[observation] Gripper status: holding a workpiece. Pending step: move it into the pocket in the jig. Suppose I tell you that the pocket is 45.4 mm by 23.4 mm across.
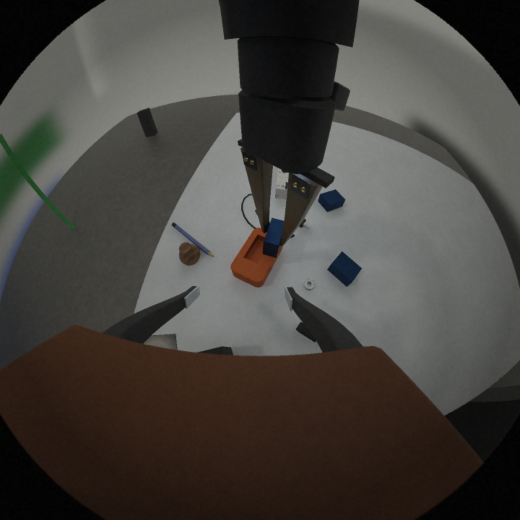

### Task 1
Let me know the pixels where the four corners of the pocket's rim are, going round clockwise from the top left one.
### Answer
(257, 234), (271, 239), (257, 263), (243, 257)
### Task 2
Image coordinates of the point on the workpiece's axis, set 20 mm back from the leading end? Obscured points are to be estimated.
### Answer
(274, 236)
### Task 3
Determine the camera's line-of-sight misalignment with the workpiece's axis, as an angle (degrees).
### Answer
33
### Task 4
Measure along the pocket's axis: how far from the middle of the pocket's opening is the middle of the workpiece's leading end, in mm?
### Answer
Unclear at this size: roughly 0 to 14 mm. A closer look would help.
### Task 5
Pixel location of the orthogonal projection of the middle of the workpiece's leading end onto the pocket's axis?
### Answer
(257, 246)
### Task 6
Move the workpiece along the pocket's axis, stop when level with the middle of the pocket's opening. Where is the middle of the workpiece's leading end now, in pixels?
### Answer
(273, 245)
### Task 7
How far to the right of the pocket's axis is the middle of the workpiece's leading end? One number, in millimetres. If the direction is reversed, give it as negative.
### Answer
+23
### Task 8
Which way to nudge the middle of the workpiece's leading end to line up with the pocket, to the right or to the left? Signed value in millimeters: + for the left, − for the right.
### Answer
+23
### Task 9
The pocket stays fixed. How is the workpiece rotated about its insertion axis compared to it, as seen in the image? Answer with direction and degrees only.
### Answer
counterclockwise 11 degrees
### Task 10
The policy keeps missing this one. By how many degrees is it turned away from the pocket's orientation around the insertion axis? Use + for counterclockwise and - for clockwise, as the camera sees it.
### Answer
11°
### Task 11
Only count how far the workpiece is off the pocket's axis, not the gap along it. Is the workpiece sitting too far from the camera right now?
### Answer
Yes
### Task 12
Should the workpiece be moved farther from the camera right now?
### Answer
No
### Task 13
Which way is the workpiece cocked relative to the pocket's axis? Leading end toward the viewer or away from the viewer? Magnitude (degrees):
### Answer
0°
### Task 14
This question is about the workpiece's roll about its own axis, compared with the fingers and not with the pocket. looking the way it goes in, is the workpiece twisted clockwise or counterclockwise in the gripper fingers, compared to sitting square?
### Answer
counterclockwise
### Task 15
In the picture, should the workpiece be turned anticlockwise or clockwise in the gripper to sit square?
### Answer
clockwise
